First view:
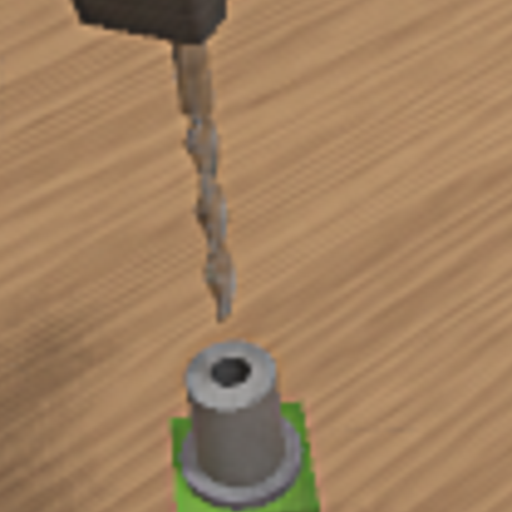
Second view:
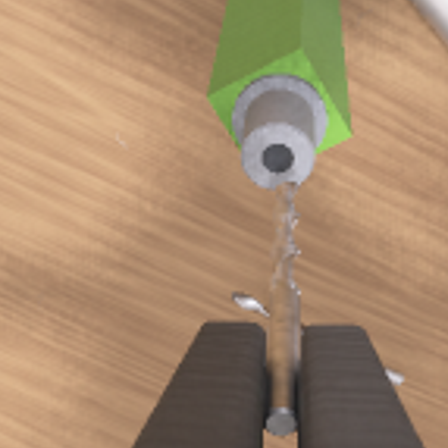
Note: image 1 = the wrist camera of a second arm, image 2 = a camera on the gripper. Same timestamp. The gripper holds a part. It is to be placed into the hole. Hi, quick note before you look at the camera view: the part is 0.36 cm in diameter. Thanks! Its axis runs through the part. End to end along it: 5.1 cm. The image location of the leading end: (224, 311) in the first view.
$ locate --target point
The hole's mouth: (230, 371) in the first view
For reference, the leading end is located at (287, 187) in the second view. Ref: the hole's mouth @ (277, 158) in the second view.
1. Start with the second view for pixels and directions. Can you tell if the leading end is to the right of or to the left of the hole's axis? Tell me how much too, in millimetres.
right, 2 mm
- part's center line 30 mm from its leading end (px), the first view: (195, 94)
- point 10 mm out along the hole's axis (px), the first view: (222, 309)
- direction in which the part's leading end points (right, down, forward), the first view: [0.10, 0.83, 0.54]
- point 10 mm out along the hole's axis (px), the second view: (276, 189)
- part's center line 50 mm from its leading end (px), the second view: (281, 419)
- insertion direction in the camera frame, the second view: [-0.01, -0.38, 0.92]
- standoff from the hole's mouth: 12 mm
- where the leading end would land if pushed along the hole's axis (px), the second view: (289, 151)
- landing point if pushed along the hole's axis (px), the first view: (233, 384)
